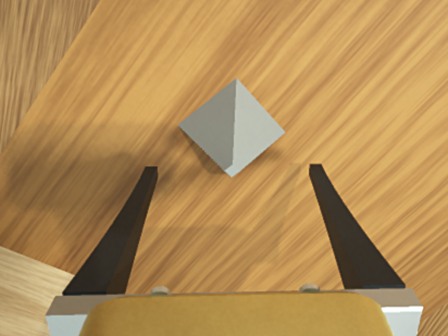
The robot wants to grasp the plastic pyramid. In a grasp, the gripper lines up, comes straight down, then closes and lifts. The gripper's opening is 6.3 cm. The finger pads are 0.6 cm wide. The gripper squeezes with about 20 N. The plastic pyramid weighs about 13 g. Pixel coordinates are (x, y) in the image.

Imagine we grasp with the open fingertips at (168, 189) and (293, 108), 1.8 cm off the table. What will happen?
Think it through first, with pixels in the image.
Way in: clear.
The fingers overlap it by 1.6 cm from their tips.
Width at the pads: 1.8 cm
Once gripped, the pads press on it about 25° from head-on.
Weight: about 13 g
Center of mass: (231, 138), 0.0 cm horizontally from the middle of where it's gripped
The pads can hold that.
Answer: It's held firmly, and lifts cleanly.
